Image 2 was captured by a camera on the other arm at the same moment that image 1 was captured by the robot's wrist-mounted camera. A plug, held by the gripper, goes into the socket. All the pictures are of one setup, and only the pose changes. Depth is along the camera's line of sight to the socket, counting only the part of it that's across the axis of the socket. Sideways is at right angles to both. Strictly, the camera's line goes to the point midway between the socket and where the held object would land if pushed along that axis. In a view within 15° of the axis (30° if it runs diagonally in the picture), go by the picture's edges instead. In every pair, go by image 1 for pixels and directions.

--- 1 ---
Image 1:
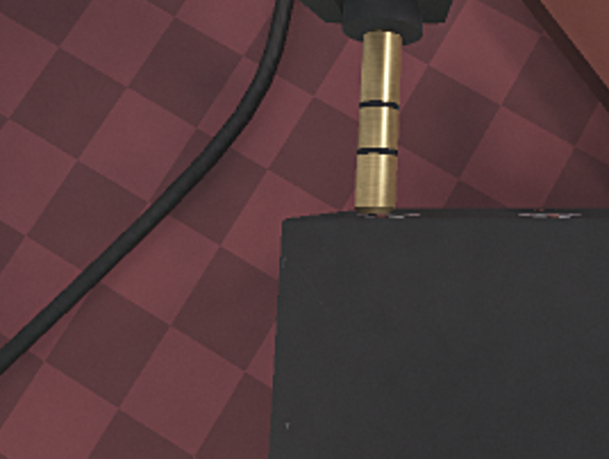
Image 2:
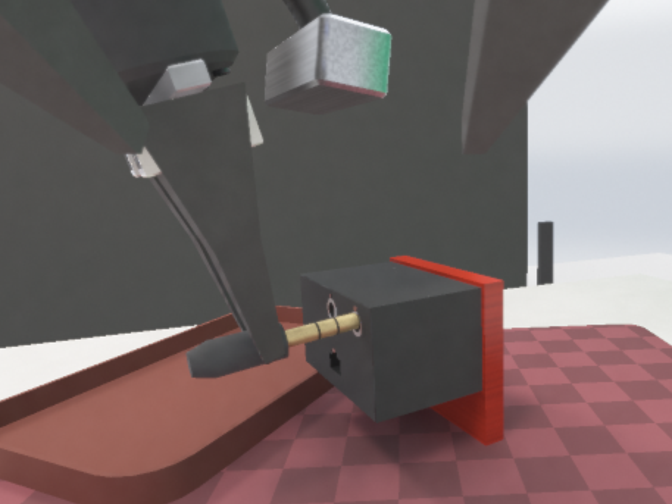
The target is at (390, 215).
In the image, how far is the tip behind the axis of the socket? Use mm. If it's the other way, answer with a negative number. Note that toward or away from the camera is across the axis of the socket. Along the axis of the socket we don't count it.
-1.6
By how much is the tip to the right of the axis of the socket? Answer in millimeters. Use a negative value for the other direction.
-2.4
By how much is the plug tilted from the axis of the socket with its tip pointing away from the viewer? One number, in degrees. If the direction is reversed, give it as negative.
-3.9
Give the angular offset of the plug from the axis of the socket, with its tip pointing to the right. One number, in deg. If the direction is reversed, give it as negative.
-0.6

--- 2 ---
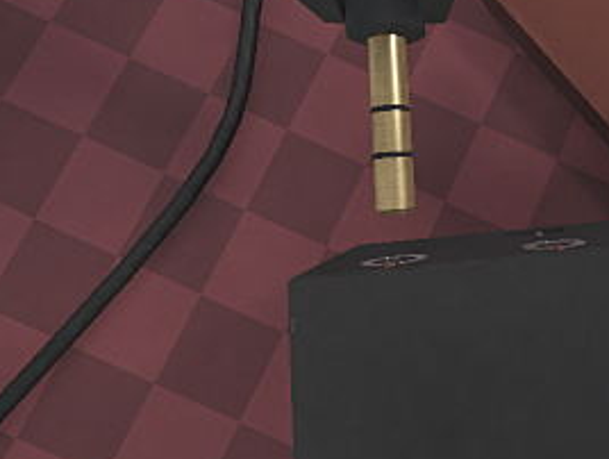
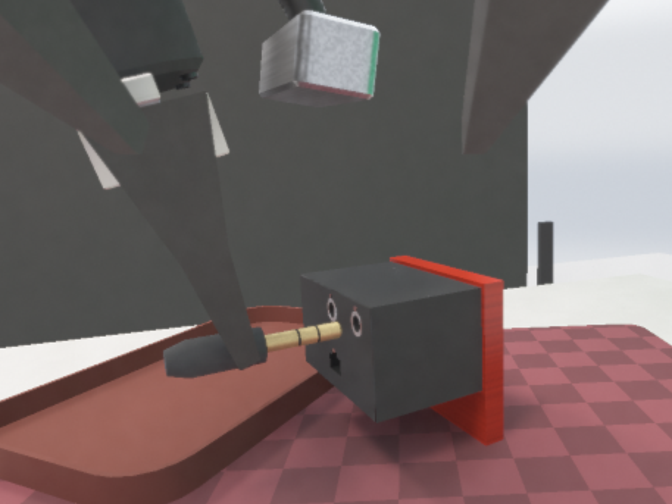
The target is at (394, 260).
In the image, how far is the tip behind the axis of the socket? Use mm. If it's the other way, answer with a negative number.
1.0
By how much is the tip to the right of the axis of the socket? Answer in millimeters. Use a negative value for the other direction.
0.7
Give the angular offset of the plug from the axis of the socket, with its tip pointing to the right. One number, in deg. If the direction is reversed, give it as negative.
-0.5

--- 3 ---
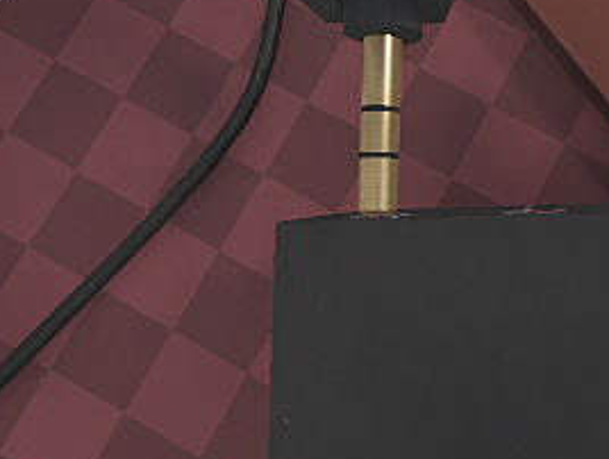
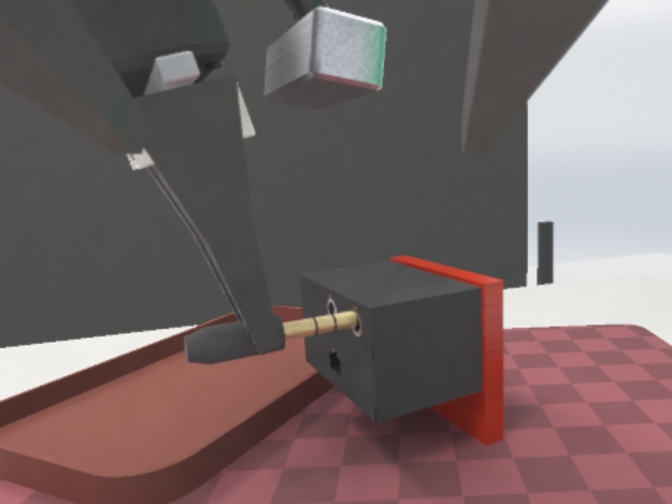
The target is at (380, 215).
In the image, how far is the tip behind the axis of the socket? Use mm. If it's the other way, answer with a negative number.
-2.2
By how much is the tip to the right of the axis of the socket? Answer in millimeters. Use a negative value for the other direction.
-0.5
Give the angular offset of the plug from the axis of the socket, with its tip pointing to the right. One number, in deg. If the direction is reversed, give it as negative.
-1.6

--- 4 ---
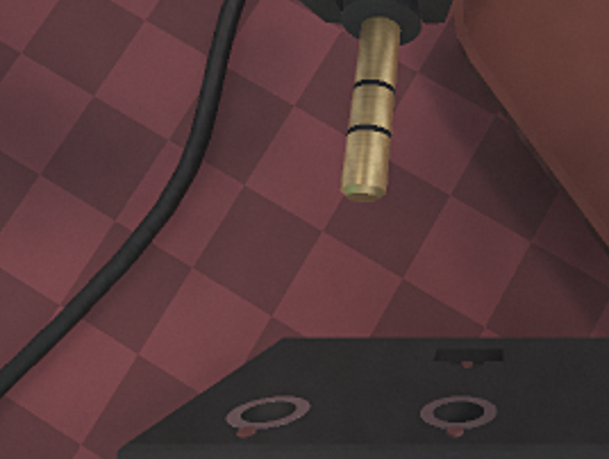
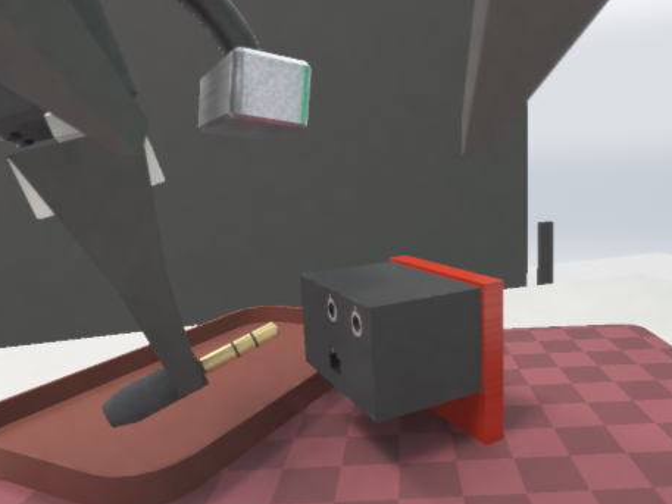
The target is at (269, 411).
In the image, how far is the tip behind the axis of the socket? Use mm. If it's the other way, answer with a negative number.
-4.3
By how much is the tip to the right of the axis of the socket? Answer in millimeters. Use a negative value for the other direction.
10.8
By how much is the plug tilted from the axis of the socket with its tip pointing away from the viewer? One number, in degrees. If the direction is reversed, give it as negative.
-17.5
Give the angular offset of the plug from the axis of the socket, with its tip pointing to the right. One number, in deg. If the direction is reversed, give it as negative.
-5.2

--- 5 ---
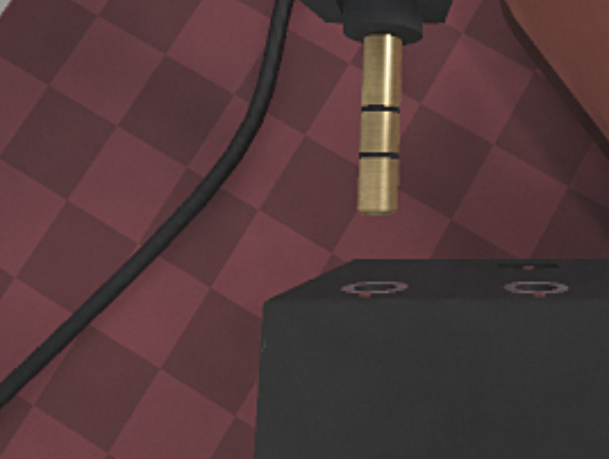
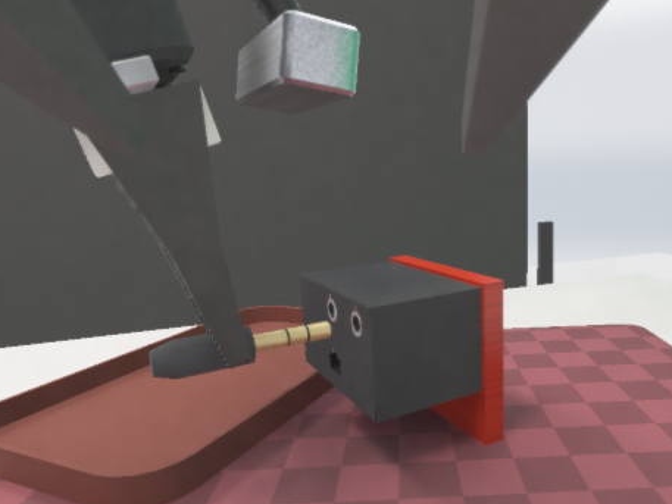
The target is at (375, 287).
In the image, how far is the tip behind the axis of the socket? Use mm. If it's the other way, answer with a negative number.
0.0
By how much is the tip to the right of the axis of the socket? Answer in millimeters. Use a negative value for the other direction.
0.0
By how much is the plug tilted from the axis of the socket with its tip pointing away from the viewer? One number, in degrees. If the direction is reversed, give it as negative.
0.0
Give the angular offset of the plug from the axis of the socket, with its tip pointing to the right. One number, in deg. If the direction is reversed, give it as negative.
0.0

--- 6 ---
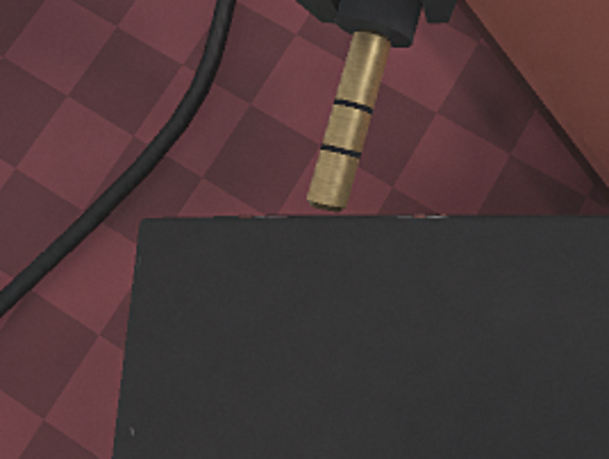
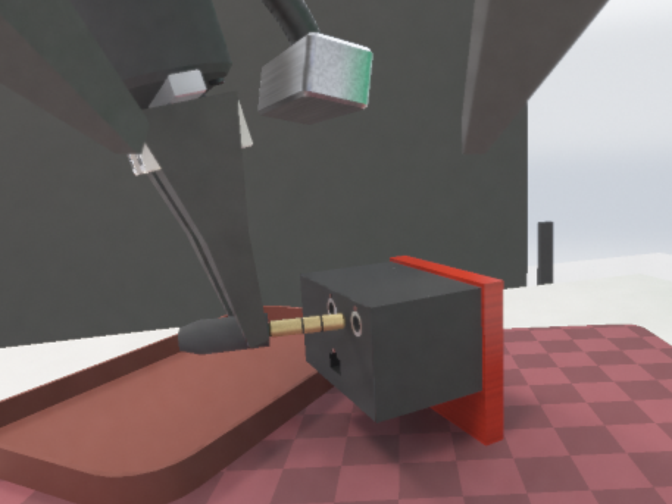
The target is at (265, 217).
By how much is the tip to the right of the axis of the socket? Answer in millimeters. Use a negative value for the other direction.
8.7
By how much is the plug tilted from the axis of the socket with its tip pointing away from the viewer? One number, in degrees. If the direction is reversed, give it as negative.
5.3
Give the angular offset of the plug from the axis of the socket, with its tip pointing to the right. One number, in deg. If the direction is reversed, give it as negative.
-11.8
